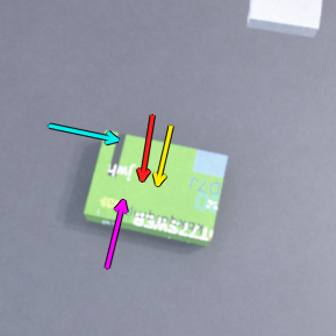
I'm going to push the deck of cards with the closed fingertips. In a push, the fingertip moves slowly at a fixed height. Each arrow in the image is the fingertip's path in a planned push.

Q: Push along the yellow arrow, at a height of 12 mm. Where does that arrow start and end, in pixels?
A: From [170, 126] to [157, 184]

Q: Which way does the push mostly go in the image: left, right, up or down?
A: down

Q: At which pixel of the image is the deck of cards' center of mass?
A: [156, 188]

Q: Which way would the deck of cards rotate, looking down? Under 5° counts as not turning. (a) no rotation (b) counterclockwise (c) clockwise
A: a
